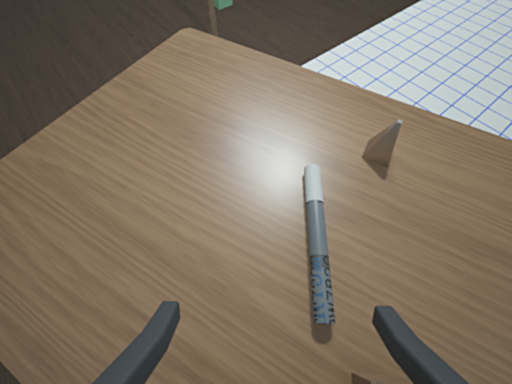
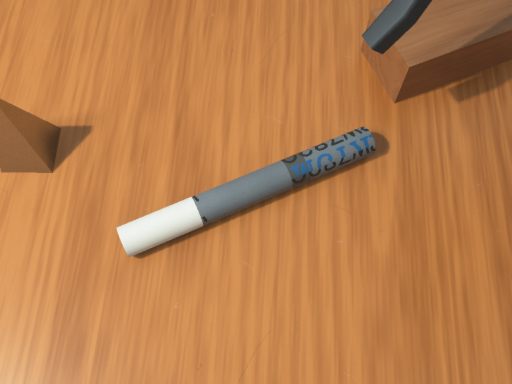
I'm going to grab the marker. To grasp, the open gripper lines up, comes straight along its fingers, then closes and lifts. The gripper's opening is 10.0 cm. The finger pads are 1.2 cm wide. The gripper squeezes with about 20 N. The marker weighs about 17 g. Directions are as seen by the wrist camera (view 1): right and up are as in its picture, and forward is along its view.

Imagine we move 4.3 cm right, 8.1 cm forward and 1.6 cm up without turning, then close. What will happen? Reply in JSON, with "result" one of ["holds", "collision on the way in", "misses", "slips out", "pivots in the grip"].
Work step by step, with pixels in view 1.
Open fingertips: (259, 245) and (376, 248)
Their height above the table: 1.0 cm
Way in: clear.
The fingers overlap it by 1.4 cm from their tips.
Width at the pads: 1.5 cm
Once gripped, the pads press on it head-on.
Weight: about 17 g
Center of mass: (317, 233)
The pads can hold that.
Answer: {"result": "holds"}

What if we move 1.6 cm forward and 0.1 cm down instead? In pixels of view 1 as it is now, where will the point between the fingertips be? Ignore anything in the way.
(273, 300)

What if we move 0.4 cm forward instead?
(275, 308)

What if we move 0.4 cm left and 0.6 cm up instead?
(267, 301)

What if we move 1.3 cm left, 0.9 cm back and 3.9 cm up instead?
(250, 240)

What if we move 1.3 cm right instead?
(300, 312)

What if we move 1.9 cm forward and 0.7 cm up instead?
(273, 285)

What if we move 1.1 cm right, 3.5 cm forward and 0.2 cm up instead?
(287, 284)

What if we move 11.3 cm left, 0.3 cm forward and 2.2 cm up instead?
(62, 269)
